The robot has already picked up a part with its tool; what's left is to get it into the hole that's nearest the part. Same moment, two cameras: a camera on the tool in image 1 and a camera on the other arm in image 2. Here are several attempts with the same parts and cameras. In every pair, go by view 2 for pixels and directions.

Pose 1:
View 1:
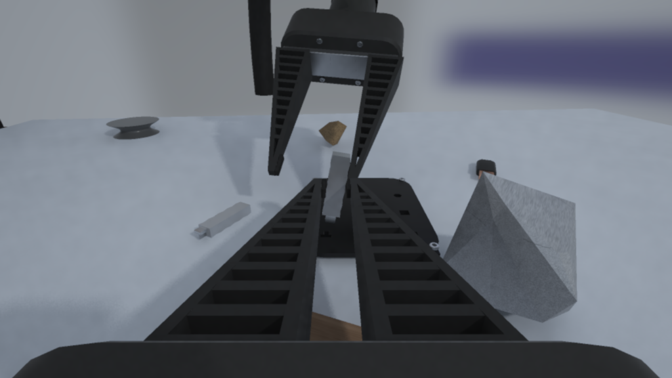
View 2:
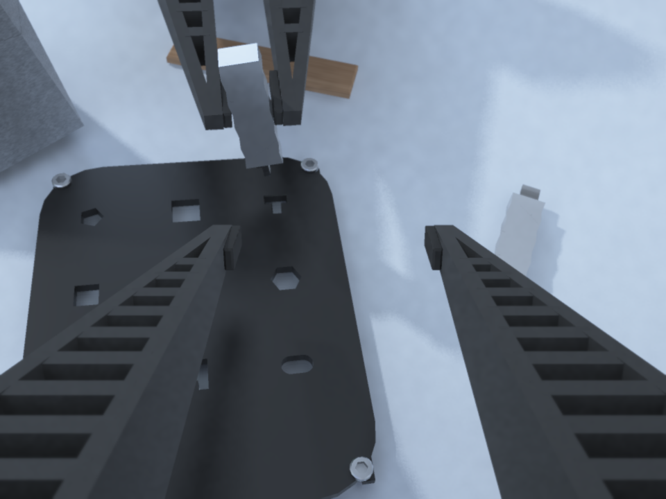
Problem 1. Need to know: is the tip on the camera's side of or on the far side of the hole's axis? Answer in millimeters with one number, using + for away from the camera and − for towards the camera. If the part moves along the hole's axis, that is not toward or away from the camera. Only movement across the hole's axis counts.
3.6
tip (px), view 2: (267, 169)
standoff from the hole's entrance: 11.6 mm

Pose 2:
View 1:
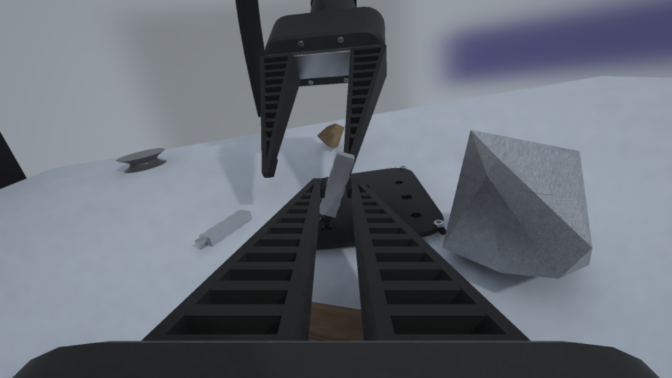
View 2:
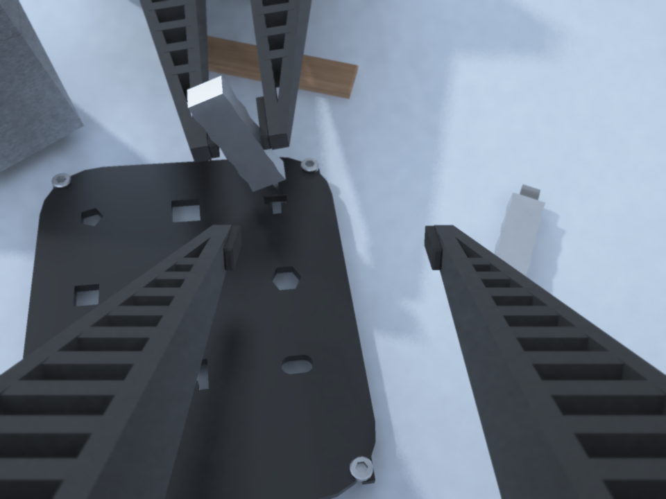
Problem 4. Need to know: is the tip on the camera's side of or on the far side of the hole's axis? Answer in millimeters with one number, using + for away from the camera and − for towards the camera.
1.9
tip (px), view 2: (275, 187)
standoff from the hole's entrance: 5.5 mm

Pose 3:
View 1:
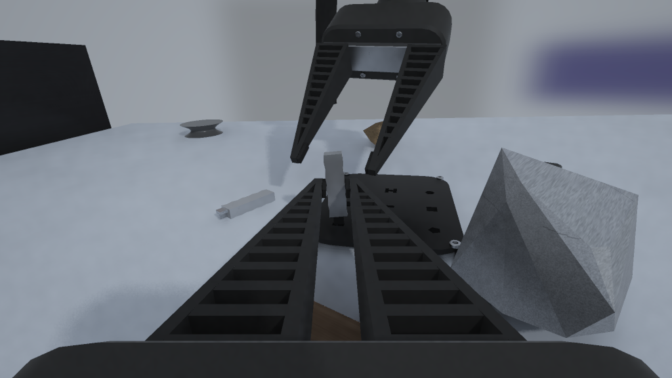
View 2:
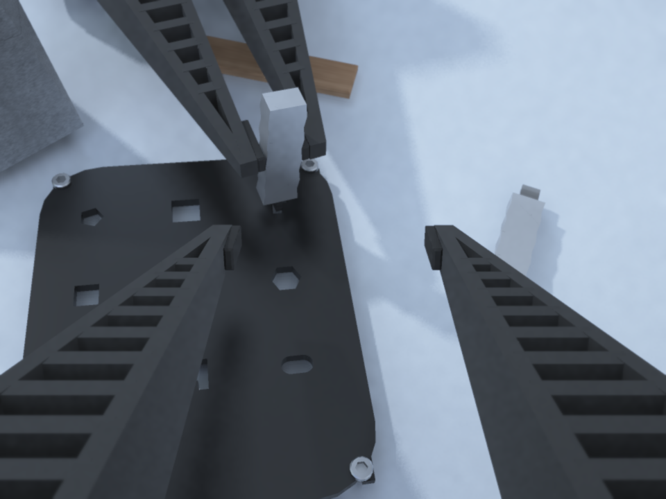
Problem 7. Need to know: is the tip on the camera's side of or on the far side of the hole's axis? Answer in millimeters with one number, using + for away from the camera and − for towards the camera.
-0.3
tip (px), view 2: (275, 204)
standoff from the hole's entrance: 0.3 mm
